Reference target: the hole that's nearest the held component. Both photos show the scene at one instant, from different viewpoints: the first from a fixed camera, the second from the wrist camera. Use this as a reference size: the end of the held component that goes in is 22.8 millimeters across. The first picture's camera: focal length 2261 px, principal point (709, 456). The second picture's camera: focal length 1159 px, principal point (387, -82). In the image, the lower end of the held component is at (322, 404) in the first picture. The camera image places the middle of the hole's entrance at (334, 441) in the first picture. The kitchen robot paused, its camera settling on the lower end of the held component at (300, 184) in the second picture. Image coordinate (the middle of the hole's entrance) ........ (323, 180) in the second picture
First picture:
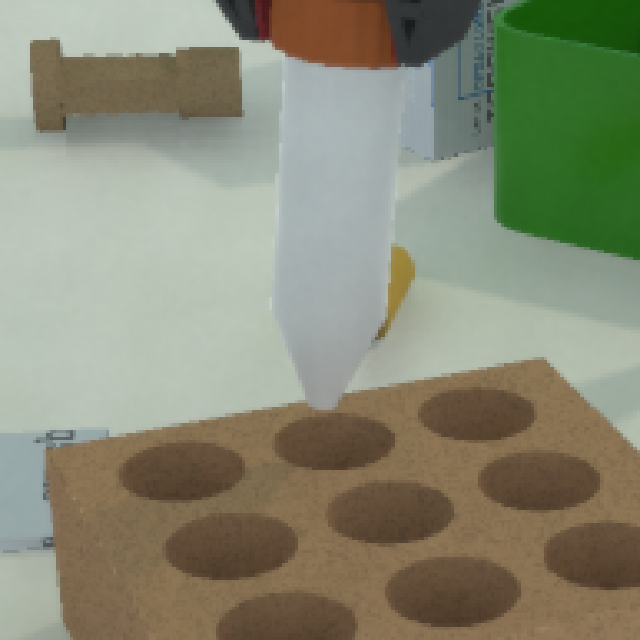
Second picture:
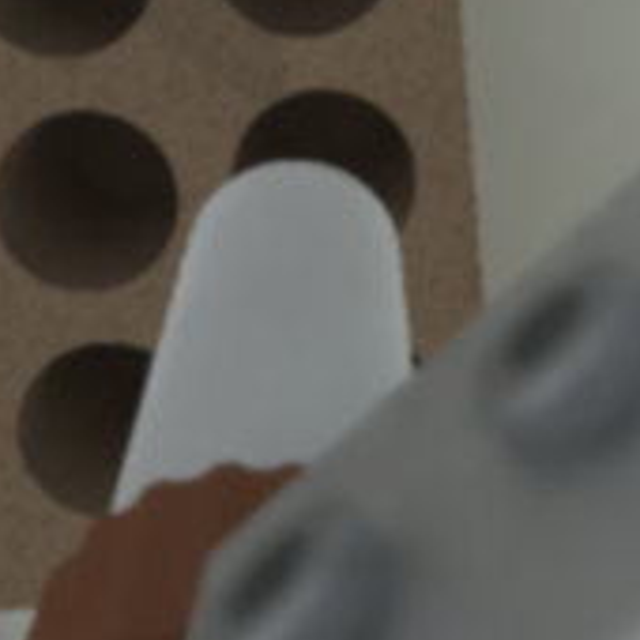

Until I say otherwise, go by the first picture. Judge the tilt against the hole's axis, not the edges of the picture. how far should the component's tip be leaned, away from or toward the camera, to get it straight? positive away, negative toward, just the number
+2°
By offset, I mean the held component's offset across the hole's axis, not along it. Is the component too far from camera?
No
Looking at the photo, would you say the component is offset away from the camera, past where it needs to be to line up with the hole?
No
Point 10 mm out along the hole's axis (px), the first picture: (332, 398)
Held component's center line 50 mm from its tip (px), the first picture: (338, 168)
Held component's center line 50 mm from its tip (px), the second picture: (279, 429)
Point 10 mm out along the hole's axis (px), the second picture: (320, 205)
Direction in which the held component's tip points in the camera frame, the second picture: [-0.04, -0.18, 0.98]
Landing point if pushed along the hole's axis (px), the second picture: (304, 160)
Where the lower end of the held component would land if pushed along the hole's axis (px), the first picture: (324, 449)
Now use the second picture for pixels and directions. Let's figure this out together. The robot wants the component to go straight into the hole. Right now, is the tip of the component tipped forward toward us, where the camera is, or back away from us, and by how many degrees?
Forward toward us, 6 degrees.
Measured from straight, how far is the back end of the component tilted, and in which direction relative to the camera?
6°, away from the camera
